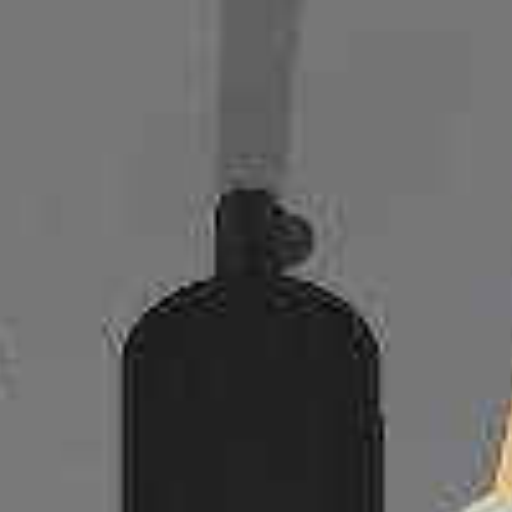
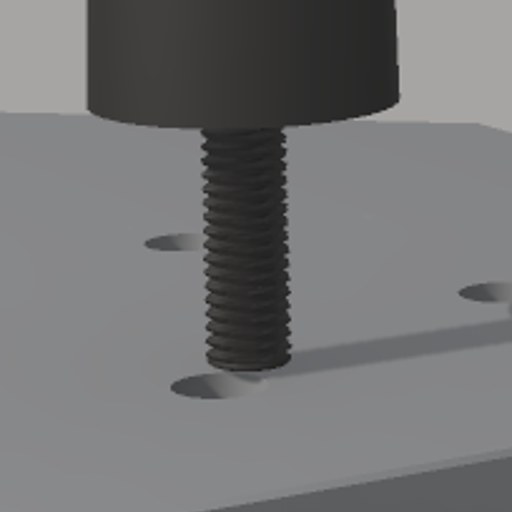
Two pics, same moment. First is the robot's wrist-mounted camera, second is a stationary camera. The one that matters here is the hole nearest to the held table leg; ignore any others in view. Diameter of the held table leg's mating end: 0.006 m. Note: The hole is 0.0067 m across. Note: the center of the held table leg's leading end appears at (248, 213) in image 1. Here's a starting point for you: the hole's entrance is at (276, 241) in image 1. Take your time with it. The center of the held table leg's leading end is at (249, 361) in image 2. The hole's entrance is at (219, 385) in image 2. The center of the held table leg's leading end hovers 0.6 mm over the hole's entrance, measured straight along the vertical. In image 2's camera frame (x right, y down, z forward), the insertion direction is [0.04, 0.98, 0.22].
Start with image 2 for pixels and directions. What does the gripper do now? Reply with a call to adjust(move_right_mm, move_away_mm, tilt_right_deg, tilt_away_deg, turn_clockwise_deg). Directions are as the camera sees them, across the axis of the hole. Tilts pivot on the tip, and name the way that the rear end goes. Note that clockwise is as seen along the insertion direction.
adjust(-2.0, -3.8, -1, 0, 0)
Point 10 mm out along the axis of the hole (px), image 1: (278, 328)
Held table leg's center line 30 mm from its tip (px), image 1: (251, 493)
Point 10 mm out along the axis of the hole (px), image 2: (214, 240)
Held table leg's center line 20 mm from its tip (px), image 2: (242, 72)
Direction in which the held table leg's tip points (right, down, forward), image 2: [0.03, 0.98, 0.21]
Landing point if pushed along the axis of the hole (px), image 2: (249, 370)
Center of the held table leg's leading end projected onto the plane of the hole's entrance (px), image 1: (248, 208)
